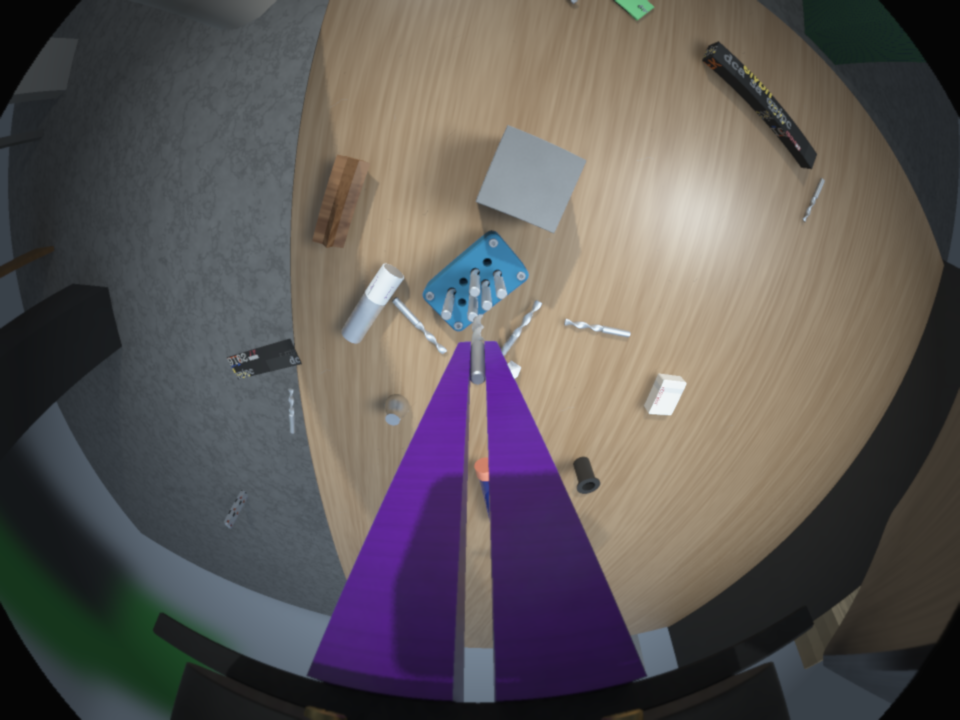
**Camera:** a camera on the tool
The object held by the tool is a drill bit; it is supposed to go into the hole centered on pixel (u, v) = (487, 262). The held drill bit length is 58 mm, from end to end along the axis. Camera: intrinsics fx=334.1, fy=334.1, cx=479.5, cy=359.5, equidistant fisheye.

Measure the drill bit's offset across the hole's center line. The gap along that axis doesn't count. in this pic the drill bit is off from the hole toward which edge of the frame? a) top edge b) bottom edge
b
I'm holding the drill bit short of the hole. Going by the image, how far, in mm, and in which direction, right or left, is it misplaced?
6 mm, left
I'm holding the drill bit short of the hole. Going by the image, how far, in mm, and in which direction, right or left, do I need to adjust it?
6 mm, right
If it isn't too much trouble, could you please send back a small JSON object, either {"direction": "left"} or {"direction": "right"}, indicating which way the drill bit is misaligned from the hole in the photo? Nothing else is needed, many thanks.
{"direction": "left"}
